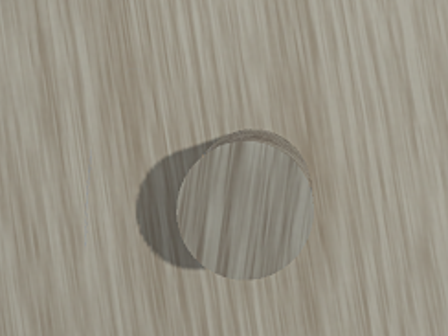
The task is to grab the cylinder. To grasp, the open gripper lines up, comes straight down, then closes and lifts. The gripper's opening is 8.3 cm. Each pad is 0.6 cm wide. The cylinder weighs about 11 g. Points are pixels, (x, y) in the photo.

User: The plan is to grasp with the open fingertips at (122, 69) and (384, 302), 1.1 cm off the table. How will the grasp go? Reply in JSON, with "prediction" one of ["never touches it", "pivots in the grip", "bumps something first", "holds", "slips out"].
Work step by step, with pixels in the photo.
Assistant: Way in: clear.
The fingers overlap it by 1.5 cm from their tips.
Width at the pads: 2.9 cm
Once gripped, the pads press on it head-on.
Weight: about 11 g
Center of mass: (249, 198), 0.3 cm horizontally from the middle of where it's gripped
The pads can hold that.
Answer: {"prediction": "holds"}
